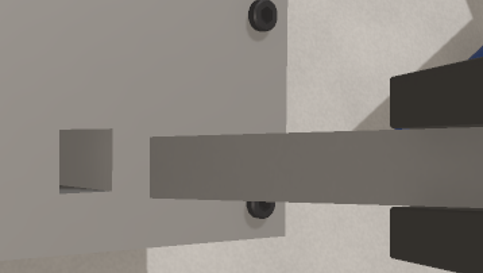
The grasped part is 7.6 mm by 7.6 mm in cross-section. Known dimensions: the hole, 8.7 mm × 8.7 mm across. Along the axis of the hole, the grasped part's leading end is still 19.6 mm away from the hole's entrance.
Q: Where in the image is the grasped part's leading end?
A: (174, 167)
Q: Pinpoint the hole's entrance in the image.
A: (86, 160)
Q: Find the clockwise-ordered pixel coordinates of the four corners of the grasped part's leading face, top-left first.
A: (150, 136), (198, 137), (198, 197), (150, 198)
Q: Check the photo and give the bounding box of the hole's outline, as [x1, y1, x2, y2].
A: [59, 128, 112, 194]
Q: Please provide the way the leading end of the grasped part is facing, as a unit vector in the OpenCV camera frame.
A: [-0.63, 0.00, 0.78]
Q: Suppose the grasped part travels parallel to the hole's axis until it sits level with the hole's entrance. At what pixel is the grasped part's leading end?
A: (87, 159)
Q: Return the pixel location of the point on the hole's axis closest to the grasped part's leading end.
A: (173, 168)
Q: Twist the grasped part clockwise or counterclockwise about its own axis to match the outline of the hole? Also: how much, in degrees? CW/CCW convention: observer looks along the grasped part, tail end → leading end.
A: 2° counterclockwise
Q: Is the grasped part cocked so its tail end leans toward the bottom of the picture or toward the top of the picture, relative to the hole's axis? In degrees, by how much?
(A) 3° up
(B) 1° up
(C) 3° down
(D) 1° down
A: A
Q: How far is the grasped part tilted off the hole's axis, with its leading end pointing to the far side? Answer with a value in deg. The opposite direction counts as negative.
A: +1
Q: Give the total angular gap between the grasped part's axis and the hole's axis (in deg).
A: 3
